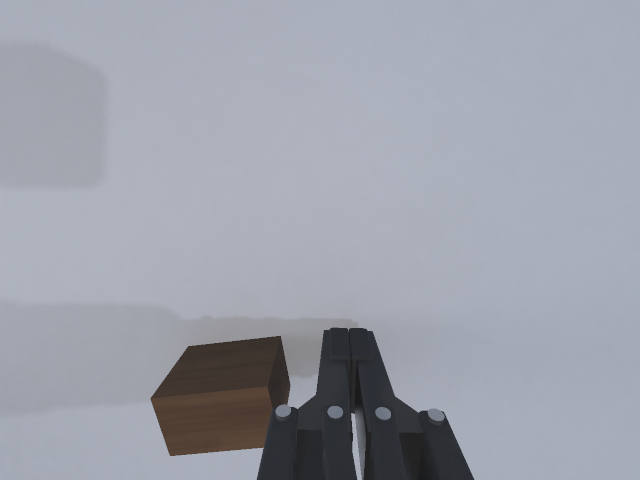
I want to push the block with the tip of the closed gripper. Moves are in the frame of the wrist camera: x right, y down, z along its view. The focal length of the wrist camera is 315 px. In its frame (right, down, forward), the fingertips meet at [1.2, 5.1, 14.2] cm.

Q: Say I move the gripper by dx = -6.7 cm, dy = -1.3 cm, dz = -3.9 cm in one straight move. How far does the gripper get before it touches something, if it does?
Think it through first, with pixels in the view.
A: Path of the gripper's tip: [347, 353] to [154, 357]
Height above the table: 0.8 cm to 4.4 cm
After 2.2 cm, a finger hits the block at [271, 404].
Answer: About 2.2 cm

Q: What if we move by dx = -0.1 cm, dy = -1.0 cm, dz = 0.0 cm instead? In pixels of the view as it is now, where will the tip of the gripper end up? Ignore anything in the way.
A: [345, 331]

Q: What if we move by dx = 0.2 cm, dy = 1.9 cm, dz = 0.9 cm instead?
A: [350, 386]
